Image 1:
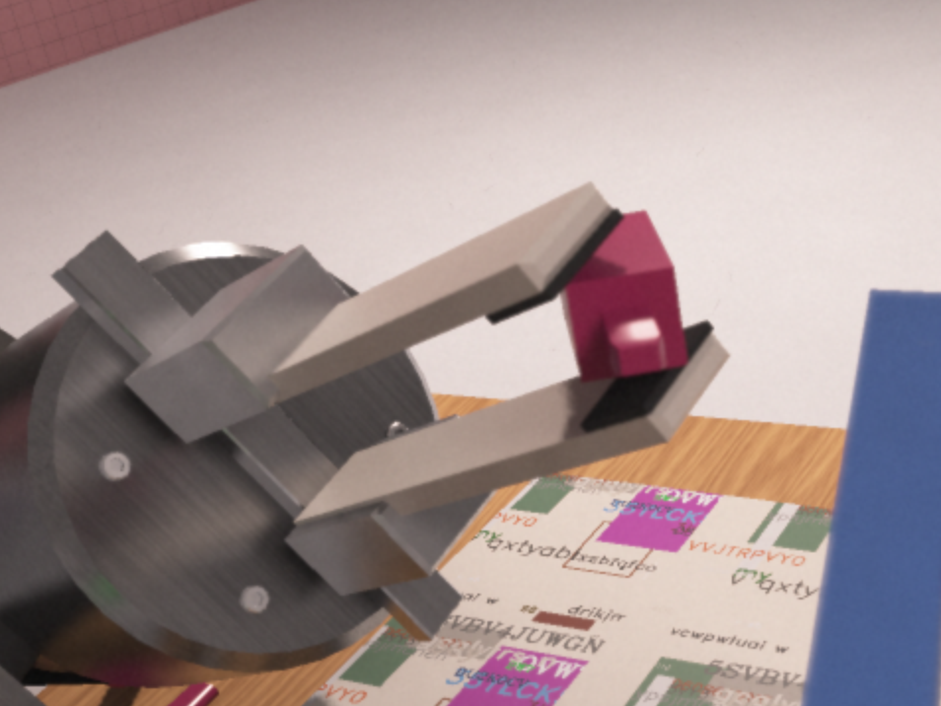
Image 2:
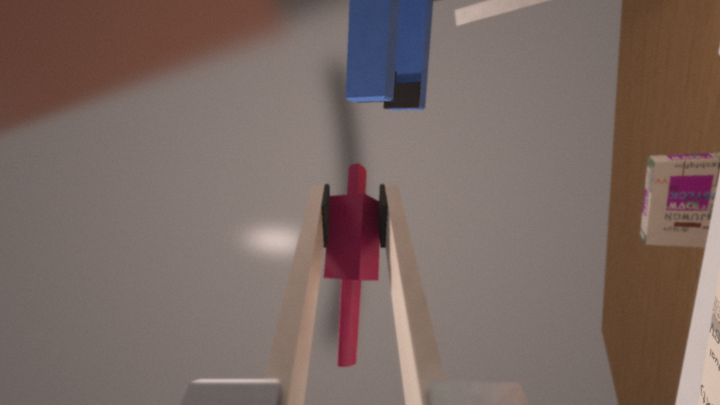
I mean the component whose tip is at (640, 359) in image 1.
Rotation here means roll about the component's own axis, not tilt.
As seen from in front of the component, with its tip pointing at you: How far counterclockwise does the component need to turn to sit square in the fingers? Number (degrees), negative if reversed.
+30

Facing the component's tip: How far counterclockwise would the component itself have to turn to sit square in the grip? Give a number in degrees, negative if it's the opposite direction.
+30

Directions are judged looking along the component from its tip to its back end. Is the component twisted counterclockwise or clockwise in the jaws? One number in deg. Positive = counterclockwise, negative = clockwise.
-30

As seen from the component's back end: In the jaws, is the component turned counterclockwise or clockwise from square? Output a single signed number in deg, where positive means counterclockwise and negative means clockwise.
+30
